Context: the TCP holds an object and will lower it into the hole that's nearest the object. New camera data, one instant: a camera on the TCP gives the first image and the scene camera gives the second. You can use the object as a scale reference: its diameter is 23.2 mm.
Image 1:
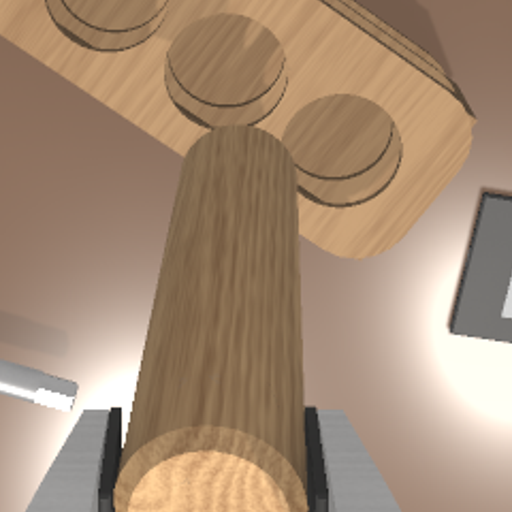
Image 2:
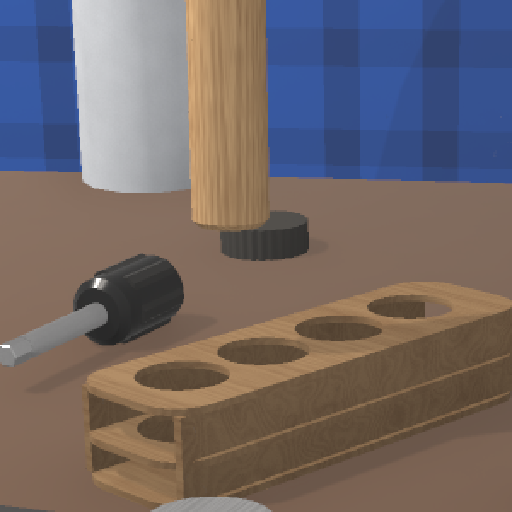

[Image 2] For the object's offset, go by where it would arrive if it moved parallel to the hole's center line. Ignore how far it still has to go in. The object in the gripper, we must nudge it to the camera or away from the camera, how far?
Away from the camera, 0.9 mm.

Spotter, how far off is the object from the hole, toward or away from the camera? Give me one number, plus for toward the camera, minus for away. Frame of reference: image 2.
+0.9 mm

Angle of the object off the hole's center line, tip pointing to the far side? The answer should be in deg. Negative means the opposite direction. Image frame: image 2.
-2

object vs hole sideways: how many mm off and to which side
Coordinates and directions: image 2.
8.8 mm, left

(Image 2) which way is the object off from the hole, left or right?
left
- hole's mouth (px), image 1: (226, 73)
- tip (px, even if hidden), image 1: (238, 175)
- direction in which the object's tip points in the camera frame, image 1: [0.05, -0.28, 0.96]
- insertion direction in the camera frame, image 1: [0.02, -0.29, 0.96]
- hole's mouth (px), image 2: (263, 350)
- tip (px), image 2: (230, 224)
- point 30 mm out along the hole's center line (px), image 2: (261, 255)
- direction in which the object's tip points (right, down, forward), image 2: [0.01, 0.94, 0.34]
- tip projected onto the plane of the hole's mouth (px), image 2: (235, 352)
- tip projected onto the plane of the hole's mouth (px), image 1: (238, 107)

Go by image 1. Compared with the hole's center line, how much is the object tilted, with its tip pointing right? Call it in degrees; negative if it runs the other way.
+2

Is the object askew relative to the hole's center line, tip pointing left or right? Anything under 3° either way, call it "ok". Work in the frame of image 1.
ok
